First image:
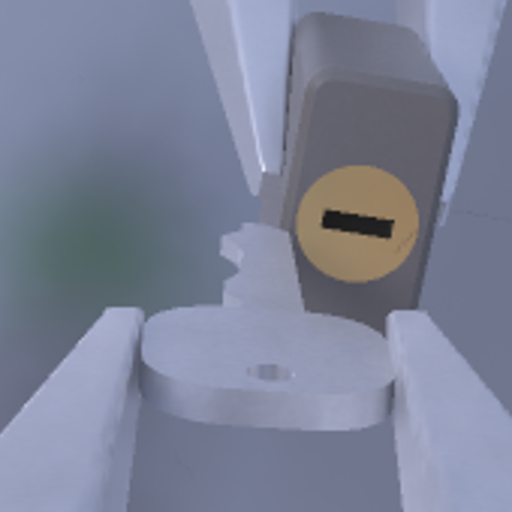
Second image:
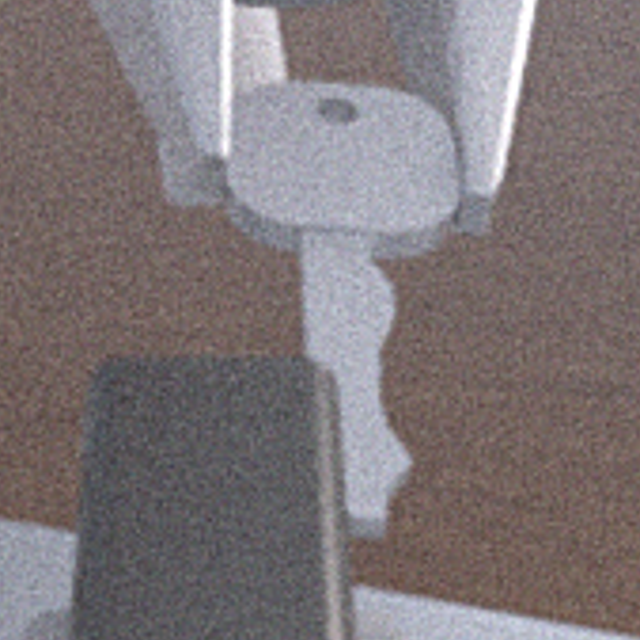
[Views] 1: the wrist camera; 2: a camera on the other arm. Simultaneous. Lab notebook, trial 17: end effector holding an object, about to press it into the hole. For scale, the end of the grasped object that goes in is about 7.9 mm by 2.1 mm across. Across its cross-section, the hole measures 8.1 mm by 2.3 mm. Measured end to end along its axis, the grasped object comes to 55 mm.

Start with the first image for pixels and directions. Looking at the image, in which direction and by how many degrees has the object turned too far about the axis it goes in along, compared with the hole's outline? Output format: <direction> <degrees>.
counterclockwise 6
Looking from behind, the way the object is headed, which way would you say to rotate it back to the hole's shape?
Clockwise.
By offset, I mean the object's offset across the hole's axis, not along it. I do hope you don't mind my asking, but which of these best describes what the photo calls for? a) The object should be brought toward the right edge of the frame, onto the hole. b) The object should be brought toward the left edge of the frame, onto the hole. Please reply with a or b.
a
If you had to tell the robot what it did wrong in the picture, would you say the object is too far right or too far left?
I'd say it's too far left.
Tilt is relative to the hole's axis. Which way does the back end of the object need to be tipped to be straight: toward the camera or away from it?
The back end needs to be tipped away from the camera.
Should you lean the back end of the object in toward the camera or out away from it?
away
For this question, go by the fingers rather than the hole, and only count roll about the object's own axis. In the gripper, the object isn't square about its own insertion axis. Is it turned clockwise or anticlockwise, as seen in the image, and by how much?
clockwise, 4°
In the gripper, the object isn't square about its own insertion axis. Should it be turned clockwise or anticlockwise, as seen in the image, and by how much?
anticlockwise, 4°
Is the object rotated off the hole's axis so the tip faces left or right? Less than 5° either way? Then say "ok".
ok
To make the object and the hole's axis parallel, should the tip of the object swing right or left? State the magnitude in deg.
1° right
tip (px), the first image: (252, 232)
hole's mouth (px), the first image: (357, 224)
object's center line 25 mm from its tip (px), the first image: (259, 298)
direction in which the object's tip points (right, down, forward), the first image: [-0.01, -0.21, 0.98]
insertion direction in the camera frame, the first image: [0.01, -0.26, 0.97]
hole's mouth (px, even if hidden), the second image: (214, 523)
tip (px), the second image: (369, 528)
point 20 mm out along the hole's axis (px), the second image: (214, 348)
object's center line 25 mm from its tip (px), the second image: (350, 305)
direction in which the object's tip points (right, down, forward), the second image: [-0.01, 0.70, -0.71]
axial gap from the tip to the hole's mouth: 1.9 mm
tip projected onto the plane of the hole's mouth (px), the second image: (370, 546)
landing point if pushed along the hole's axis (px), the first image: (252, 227)
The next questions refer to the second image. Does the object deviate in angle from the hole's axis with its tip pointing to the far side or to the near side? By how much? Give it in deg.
3° to the far side
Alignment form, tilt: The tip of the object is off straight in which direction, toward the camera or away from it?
The tip is off straight by 3° away from the camera.
